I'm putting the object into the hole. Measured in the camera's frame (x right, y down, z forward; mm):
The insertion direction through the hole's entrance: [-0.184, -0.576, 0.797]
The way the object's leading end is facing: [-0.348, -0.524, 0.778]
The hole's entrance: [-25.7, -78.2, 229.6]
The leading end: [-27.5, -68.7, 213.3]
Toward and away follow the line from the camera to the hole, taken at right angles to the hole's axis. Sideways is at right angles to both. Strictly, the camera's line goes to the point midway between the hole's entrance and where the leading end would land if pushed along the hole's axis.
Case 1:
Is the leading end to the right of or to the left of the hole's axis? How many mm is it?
5 mm left
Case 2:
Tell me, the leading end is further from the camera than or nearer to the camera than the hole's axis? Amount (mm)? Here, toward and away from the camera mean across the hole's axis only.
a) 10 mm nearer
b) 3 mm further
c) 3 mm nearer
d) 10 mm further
c
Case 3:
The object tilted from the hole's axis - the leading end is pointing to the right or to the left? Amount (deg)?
9.9° left
